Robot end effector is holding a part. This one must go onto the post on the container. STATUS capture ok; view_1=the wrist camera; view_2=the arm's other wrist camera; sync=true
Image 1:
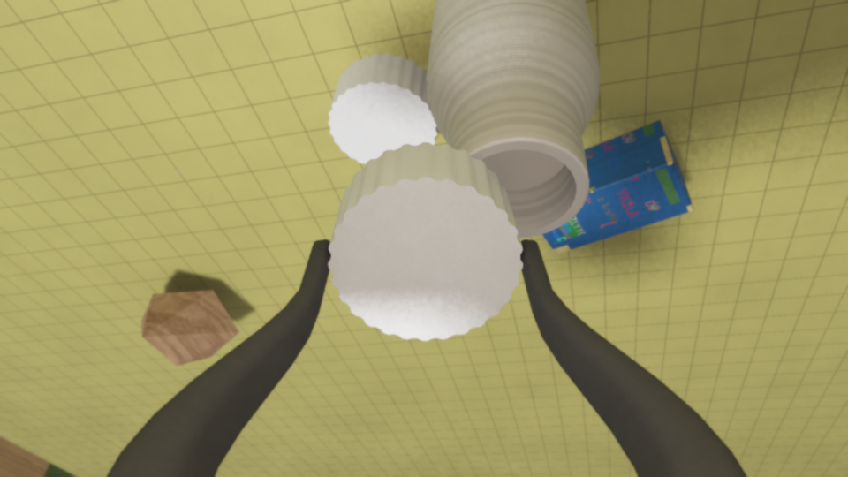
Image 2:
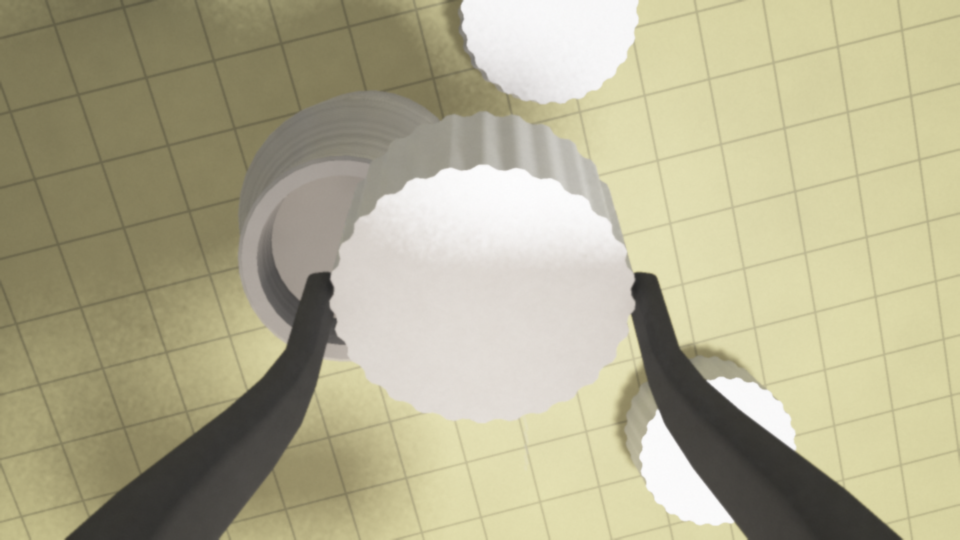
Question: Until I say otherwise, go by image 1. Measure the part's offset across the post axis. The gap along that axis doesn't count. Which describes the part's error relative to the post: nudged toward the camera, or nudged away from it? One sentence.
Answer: It's nudged away from the camera.

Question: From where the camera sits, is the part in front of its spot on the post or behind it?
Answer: behind

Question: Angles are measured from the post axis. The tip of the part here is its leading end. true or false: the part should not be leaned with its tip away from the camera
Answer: true

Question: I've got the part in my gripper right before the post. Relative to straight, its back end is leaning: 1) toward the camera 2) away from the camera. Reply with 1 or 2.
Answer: 1

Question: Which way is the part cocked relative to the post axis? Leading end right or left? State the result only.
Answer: Left

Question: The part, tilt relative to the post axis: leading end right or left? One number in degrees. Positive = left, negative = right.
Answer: 5

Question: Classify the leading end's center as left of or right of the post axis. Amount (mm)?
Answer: Left, 21 mm

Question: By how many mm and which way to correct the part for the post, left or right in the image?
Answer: 21 mm right

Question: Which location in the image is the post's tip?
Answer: [516, 193]

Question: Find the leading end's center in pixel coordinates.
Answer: [425, 223]

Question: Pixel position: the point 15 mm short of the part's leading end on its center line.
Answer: [425, 259]

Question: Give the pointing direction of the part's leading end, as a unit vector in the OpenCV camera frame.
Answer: [0.00, -0.51, 0.86]

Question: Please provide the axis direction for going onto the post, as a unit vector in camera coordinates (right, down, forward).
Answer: [0.07, -0.76, 0.65]

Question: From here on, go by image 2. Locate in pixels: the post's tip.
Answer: [344, 262]

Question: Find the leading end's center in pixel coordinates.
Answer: [482, 239]

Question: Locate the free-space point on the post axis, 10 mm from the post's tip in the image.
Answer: [339, 276]

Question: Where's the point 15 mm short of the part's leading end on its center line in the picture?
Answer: [482, 295]

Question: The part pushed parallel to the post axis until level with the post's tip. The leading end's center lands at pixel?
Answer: [479, 231]

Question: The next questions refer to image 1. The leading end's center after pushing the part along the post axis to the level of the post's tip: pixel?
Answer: [427, 203]

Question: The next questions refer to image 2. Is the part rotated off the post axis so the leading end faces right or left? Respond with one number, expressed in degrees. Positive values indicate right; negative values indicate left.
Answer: 4

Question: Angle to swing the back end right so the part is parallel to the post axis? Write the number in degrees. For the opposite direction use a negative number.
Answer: 4
